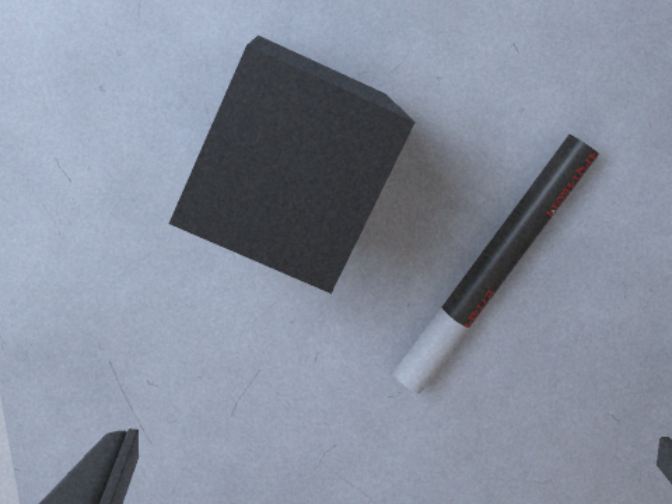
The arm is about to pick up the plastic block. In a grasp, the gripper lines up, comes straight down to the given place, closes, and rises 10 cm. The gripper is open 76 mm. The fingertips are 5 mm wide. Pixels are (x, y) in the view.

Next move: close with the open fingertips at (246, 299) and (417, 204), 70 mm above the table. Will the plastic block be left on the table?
Yes
